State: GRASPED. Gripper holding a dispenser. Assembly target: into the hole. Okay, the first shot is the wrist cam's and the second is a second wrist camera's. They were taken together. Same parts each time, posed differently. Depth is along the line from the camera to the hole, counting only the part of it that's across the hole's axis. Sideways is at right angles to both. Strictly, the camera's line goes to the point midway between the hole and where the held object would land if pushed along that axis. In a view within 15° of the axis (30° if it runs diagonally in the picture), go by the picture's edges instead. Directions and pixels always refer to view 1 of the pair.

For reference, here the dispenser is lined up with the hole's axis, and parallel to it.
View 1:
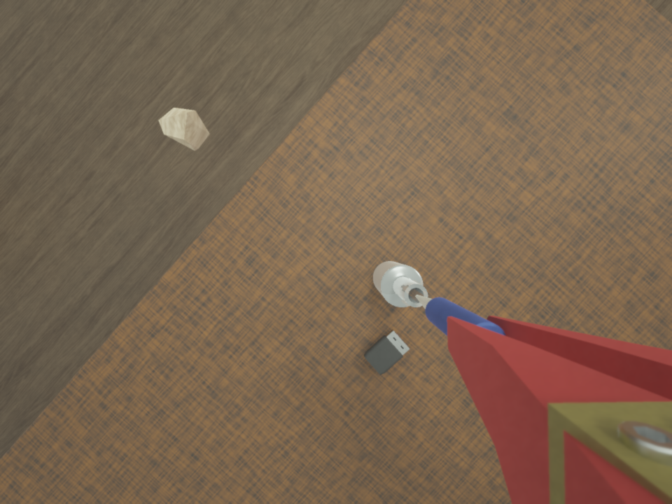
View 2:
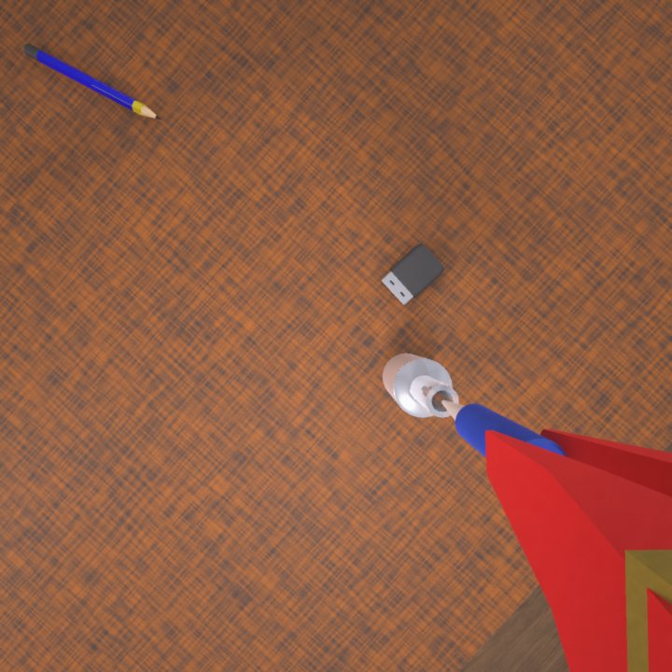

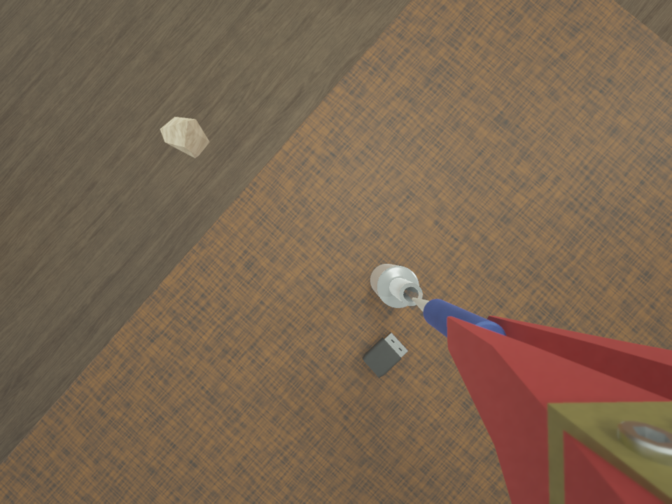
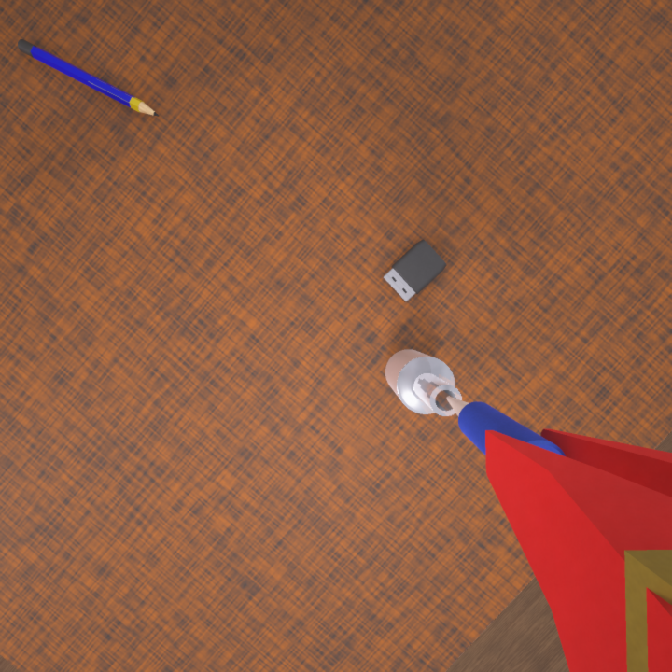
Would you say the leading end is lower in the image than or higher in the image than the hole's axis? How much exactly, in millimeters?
Lower, 2.1 mm

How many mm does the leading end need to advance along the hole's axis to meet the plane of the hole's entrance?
6.6 mm

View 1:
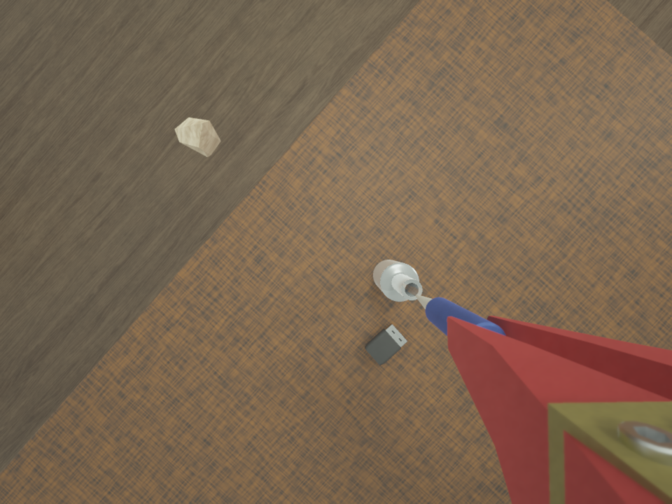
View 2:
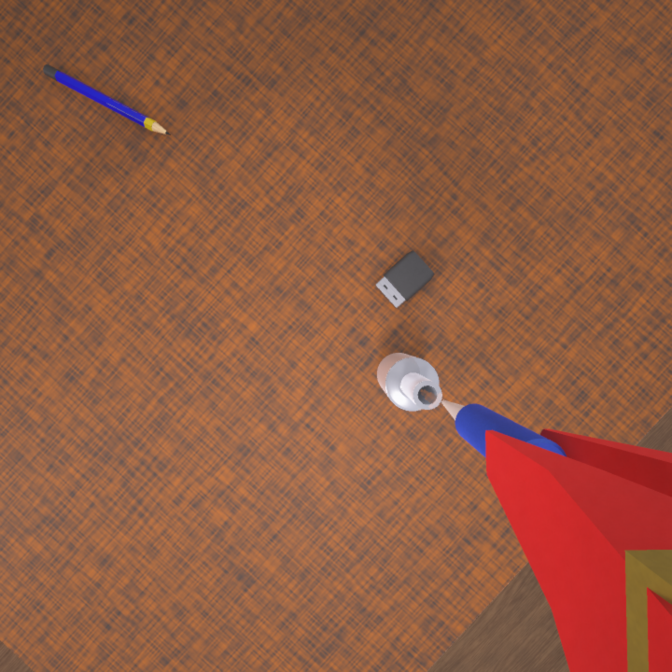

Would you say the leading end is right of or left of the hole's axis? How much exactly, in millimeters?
Left, 2.9 mm

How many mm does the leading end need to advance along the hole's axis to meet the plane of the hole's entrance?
27.5 mm

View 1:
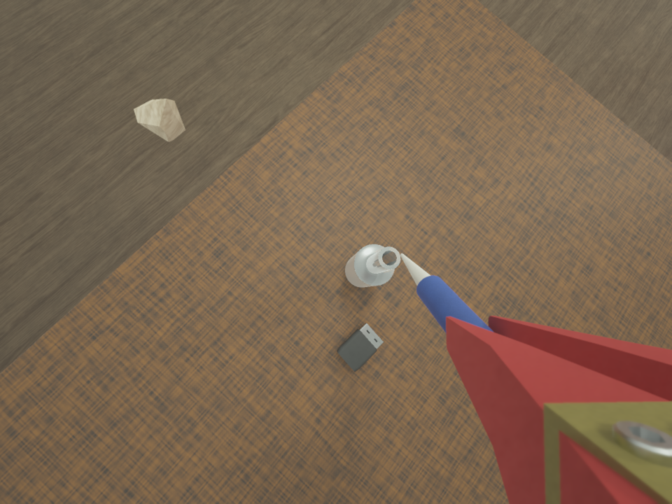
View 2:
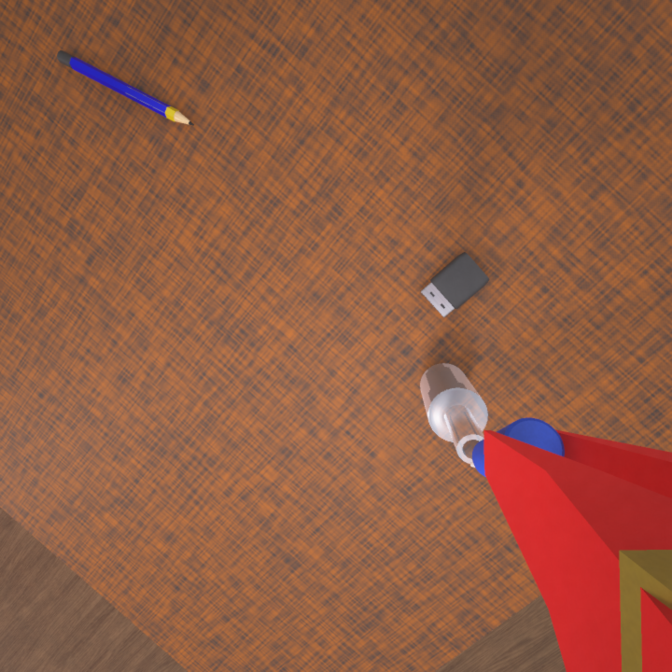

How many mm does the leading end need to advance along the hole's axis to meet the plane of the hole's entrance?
17.8 mm

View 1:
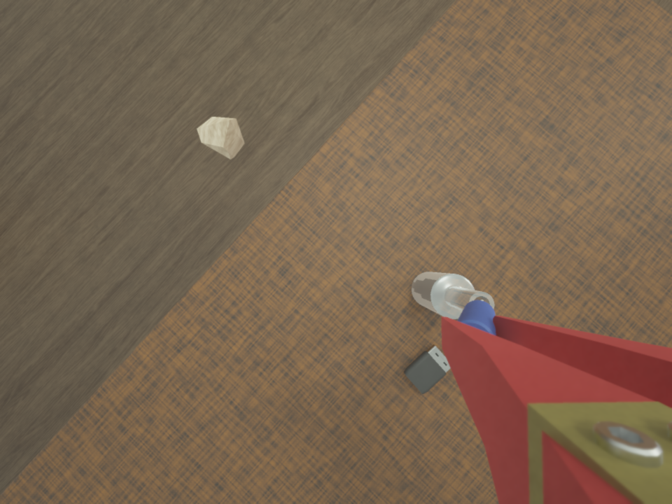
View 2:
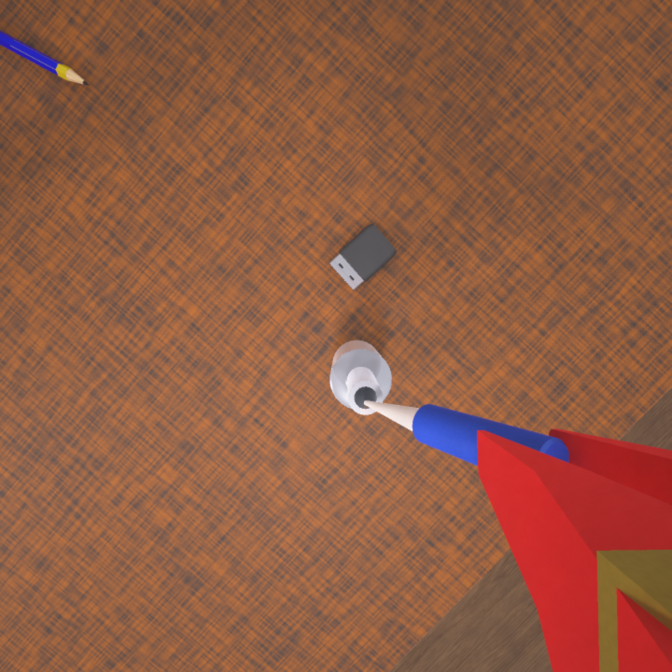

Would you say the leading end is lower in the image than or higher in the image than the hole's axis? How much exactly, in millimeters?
Higher, 2.4 mm

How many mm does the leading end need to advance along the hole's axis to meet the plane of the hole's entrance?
0.7 mm
